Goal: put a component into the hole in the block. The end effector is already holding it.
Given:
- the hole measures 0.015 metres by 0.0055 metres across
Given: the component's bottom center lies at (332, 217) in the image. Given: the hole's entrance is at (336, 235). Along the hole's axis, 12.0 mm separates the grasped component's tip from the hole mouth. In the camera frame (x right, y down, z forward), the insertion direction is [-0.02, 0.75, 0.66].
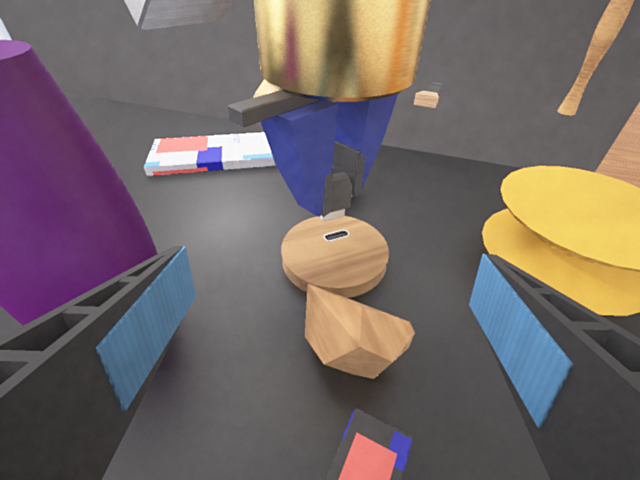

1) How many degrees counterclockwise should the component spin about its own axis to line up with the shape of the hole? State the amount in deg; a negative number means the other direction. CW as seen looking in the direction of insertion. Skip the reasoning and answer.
0.0
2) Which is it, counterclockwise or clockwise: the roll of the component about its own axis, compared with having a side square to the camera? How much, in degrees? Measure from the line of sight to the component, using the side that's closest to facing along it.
Counterclockwise, 26.7°
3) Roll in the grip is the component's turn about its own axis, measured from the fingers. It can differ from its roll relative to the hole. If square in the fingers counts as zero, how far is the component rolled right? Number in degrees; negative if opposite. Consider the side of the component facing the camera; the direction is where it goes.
-23.4
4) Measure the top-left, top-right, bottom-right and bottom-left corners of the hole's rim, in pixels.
(323, 235), (345, 229), (349, 234), (327, 241)
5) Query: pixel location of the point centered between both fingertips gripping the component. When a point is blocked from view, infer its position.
(331, 198)
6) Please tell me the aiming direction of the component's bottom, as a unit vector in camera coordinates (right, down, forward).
[-0.02, 0.75, 0.66]
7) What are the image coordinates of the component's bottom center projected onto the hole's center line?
(337, 219)
